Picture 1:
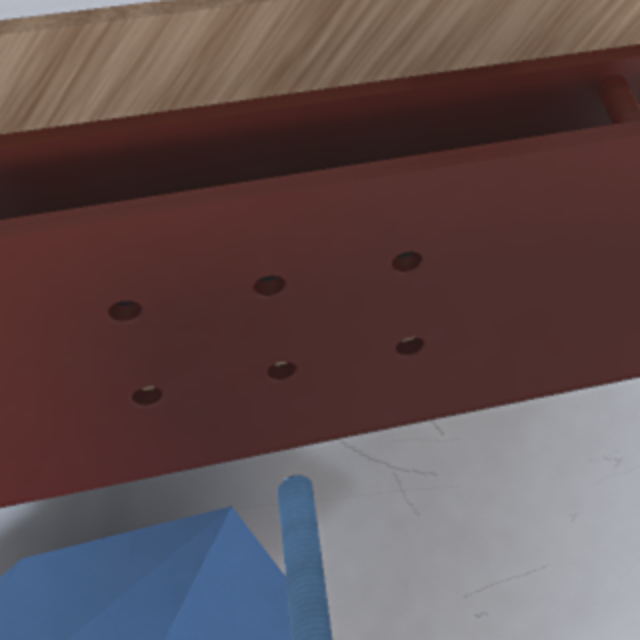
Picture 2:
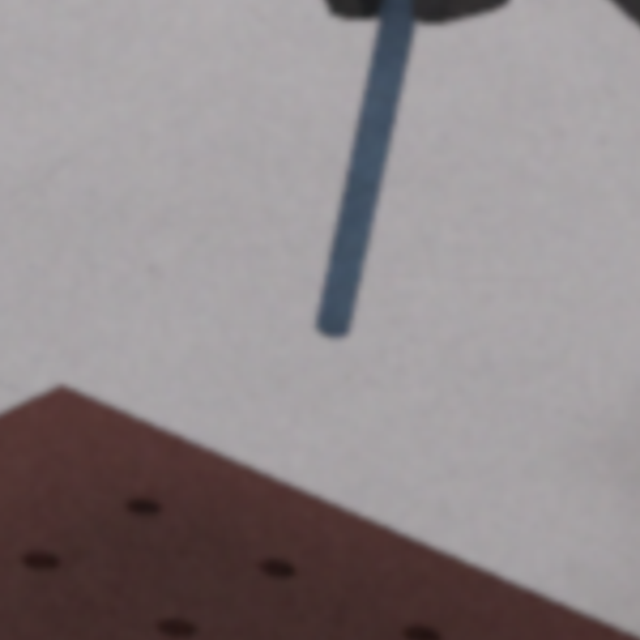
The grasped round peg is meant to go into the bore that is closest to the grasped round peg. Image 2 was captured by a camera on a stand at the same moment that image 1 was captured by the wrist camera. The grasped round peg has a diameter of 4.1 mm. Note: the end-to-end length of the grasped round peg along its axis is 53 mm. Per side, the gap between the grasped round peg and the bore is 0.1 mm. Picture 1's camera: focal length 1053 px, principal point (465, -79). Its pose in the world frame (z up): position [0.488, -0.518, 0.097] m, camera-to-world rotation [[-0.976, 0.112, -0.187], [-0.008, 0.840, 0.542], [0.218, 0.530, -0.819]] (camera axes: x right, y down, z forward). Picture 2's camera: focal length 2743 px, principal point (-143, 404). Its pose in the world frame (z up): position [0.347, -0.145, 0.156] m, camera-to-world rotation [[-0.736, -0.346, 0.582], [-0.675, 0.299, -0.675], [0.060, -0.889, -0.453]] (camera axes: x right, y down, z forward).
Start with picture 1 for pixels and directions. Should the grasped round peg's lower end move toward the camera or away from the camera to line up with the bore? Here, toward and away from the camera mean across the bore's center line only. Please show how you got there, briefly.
Picture 1: tip at (294, 482), bore at (269, 287)
Picture 2: tip at (331, 334), bore at (277, 566)
Let g be the gap along the axis, d the offset away from picture 1's camera, and s the offset to the right in picture 1
s ≈ 1.0 mm
In picture 1 it looks 22.2 mm out along the axis: 0.78 g + 0.63 d = 22.2
In picture 2 it looks 27.1 mm out along the axis: 0.87 g - 0.41 d - 0.26 s = 27.1
Solving: g = 30.3 mm, d = -2.3 mm
So: away
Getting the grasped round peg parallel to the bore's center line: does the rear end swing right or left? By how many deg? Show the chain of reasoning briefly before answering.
Tip at (294, 482)
10 mm back along its center line: (304, 566)
If it were straight, that would be at (302, 570)
The difference has a component of 2.2 px right
At about 9.3 px/mm, that's 2.2 / 9.3 = 0.2 mm
Its rear end leans asin(0.2 / 10) = 1° that way, so its tip points left
So: left, 1°
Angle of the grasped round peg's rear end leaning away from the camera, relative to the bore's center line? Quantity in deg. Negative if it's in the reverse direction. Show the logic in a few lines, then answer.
If it were straight, the grasped round peg would be seen about 60° from end-on
It's seen about 57° from end-on
Its rear end leans 60 - 57 = 3° toward the camera, so its tip points away from the camera
So: -3
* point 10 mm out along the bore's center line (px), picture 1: (274, 347)
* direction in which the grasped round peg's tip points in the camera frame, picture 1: [-0.24, -0.48, 0.85]
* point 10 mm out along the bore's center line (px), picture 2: (289, 492)
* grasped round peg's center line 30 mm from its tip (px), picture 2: (384, 84)
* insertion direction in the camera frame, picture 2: [-0.06, 0.89, 0.45]
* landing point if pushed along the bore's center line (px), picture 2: (296, 564)
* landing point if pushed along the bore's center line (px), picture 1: (276, 276)
